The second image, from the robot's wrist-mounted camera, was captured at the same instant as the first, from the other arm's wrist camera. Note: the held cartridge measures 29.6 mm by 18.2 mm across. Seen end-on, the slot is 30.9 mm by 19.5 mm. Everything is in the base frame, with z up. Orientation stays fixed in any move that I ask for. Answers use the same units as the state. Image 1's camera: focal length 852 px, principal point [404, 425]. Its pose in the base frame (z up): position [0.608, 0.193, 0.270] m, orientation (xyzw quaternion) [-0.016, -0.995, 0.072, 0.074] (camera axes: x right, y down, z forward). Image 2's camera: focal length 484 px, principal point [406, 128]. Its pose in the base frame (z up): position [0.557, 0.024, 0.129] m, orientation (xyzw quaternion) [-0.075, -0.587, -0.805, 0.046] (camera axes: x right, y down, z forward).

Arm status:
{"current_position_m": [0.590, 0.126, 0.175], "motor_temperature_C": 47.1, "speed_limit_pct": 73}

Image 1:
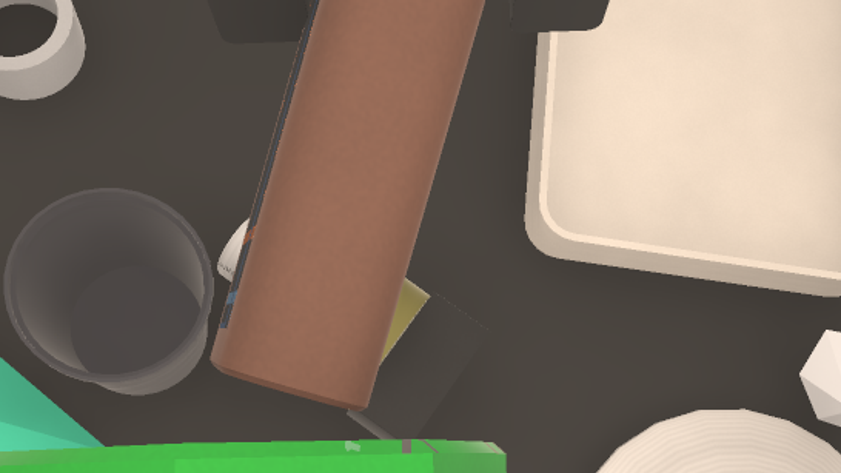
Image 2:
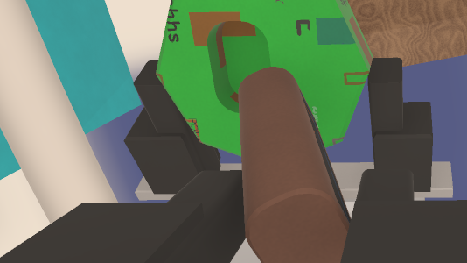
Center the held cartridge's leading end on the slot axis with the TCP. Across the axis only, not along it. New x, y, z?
[0.601, 0.125, 0.162]
